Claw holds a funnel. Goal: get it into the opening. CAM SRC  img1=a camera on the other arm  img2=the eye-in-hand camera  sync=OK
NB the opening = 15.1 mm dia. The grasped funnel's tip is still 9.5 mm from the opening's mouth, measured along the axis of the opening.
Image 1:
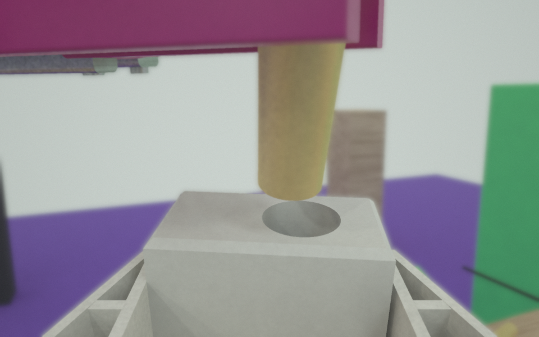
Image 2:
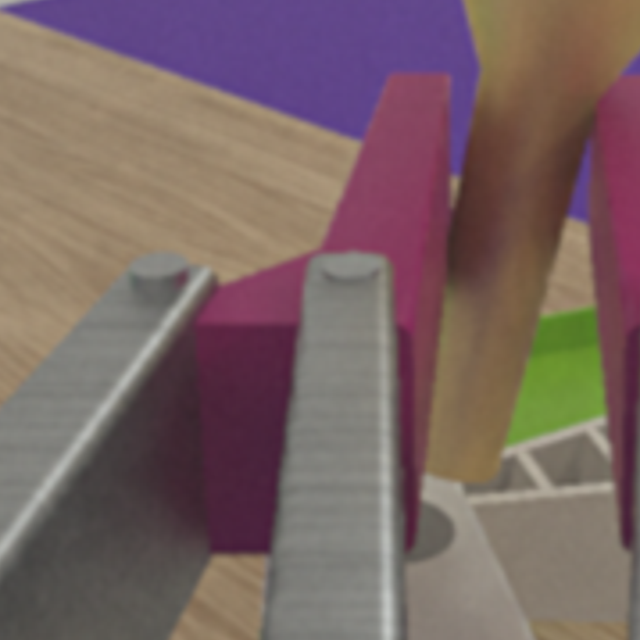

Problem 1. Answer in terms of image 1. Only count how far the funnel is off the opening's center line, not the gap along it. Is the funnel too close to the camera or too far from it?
Too close
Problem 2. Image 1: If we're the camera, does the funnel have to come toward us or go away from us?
away from us
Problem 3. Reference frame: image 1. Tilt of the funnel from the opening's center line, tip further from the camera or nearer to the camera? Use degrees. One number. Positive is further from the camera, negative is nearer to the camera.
8
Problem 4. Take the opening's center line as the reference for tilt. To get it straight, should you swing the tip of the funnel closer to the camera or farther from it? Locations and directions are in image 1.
closer
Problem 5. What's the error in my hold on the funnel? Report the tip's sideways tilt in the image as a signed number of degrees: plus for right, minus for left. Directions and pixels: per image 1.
-3°
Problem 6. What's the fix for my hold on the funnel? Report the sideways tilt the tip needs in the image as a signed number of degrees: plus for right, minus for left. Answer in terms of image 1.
3°
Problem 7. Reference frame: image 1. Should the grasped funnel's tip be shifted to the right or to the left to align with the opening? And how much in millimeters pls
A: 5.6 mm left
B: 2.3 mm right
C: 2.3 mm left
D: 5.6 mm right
B
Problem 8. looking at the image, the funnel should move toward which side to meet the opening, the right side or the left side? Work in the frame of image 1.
the right side
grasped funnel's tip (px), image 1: (289, 182)
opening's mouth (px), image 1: (301, 217)
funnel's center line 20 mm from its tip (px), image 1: (299, 67)
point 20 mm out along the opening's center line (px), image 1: (305, 115)
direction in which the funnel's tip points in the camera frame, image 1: [-0.05, 0.87, 0.49]
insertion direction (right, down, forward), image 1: [-0.01, 0.94, 0.35]
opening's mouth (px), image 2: (391, 527)
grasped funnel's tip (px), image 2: (451, 460)
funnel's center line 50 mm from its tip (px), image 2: (550, 43)
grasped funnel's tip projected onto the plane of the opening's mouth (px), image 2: (443, 534)
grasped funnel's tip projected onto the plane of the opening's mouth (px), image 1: (288, 231)
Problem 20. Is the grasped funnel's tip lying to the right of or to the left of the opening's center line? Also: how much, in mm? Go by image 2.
right, 6.2 mm
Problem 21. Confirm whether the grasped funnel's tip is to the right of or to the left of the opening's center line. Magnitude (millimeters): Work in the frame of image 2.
right, 6.2 mm
